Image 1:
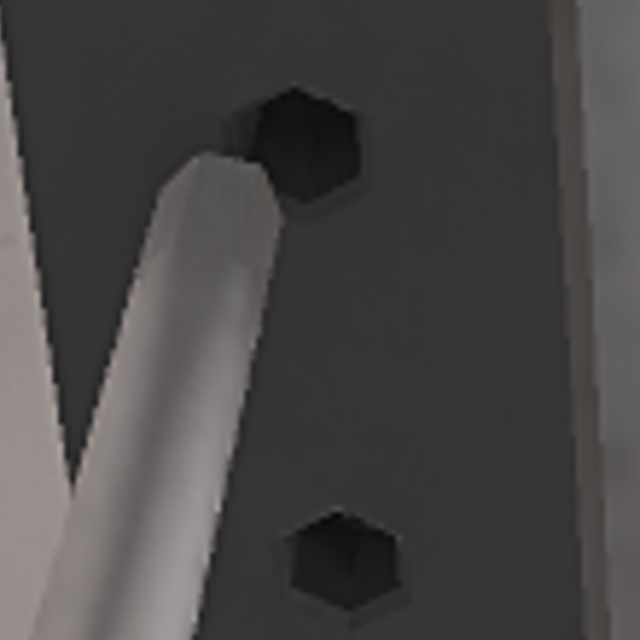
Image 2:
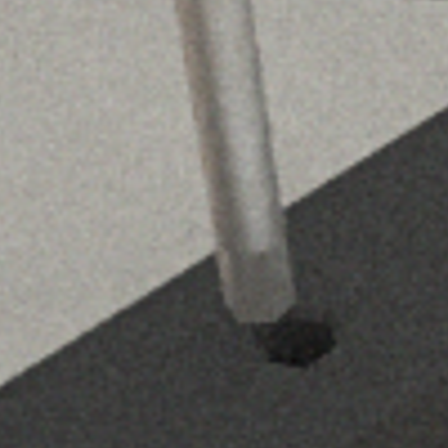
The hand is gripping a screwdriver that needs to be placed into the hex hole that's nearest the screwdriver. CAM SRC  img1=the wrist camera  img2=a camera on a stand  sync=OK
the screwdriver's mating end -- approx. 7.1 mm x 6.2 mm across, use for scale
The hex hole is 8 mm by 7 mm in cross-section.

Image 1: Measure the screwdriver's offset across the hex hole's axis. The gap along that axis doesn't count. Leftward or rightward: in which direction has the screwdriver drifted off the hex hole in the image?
Leftward

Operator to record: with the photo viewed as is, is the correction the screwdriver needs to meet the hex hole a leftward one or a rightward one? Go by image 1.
Rightward

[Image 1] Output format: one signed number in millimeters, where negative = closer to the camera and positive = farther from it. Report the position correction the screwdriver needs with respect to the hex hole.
-2

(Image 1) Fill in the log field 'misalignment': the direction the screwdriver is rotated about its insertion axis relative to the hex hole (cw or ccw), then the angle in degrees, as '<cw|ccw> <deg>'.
ccw 14

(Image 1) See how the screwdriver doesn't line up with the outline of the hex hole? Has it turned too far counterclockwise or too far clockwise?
counterclockwise
